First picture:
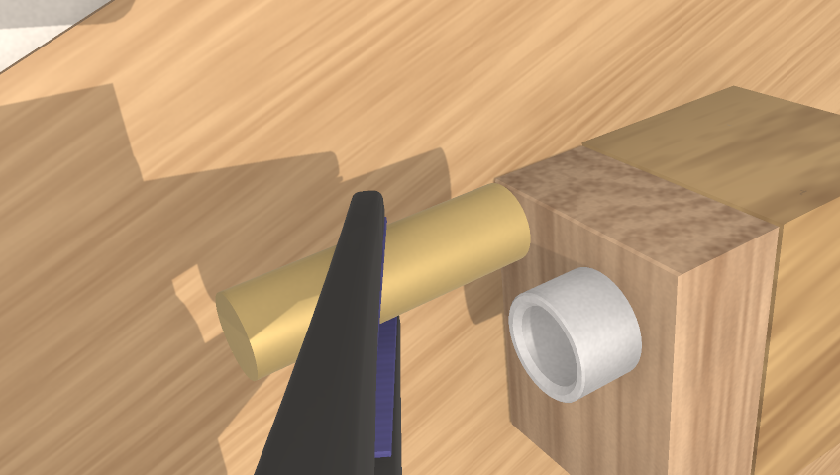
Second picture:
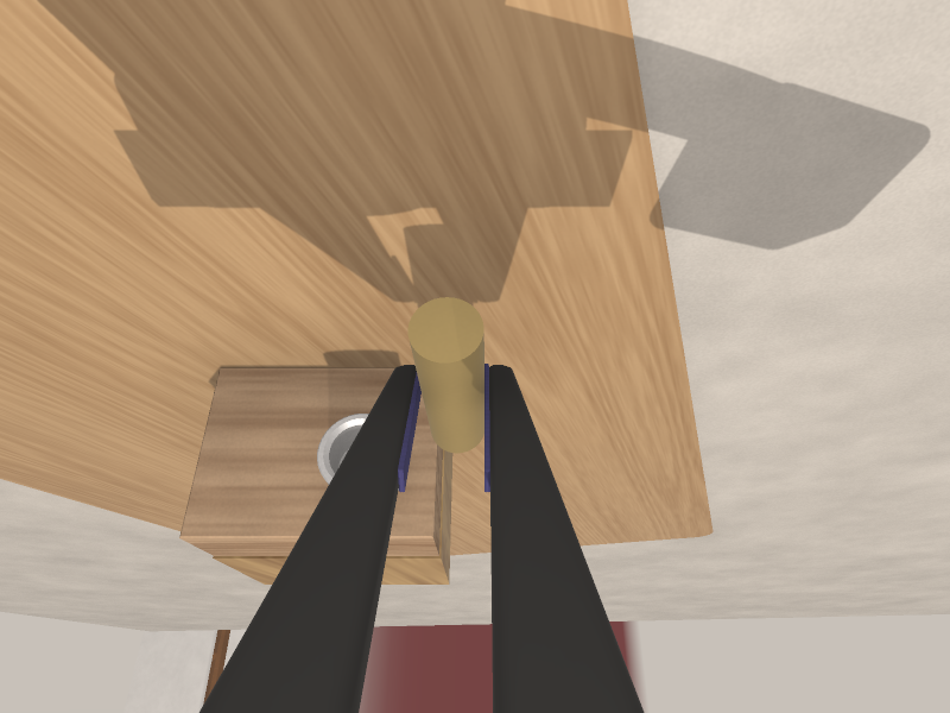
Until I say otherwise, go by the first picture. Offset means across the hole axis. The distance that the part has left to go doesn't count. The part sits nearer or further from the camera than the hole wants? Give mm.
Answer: Nearer, 11.5 mm.

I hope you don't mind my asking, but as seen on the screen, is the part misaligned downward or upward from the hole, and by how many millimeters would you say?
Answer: Upward, 23.1 mm
